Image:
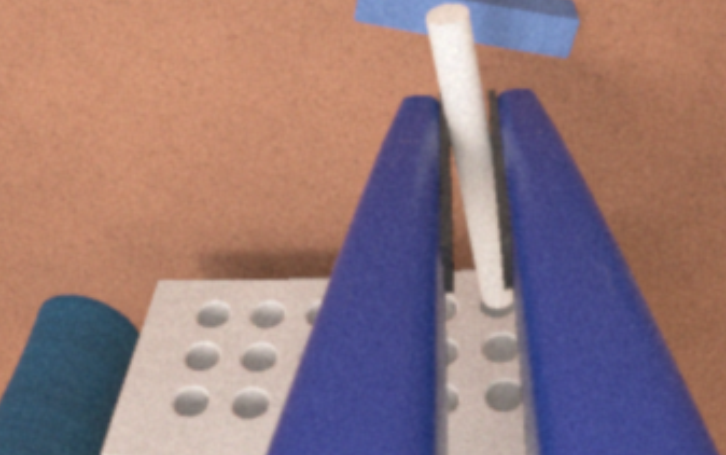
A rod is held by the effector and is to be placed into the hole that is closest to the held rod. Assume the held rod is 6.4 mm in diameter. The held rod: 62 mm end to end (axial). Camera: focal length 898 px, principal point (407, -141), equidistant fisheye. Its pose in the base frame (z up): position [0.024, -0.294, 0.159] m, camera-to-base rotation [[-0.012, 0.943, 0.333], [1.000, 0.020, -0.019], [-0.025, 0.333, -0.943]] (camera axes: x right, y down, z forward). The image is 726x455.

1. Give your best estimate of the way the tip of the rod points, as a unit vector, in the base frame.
[0.98, 0.19, 0.00]
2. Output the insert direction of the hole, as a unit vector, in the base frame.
[0.99, 0.13, 0.00]
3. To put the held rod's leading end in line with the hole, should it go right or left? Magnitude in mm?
Left, 0.5 mm
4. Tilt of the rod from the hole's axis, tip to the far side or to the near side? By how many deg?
0 degrees
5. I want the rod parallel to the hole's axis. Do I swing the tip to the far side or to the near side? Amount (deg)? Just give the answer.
0 degrees
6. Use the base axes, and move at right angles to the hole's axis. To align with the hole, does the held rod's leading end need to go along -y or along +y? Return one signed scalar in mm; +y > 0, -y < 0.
-0.5
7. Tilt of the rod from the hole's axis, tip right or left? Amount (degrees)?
Right, 4 degrees
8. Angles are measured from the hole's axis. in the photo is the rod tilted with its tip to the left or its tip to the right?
right
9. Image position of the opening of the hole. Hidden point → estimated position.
(501, 347)
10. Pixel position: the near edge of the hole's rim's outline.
(502, 361)
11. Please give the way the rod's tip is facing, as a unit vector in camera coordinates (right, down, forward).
[0.18, 0.93, 0.32]
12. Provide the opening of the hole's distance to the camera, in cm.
18.6 cm
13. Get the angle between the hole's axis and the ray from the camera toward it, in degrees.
39 degrees
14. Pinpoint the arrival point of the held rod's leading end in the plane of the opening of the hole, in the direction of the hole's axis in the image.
(503, 344)
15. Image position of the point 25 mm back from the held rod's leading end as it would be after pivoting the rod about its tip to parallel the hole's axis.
(491, 198)
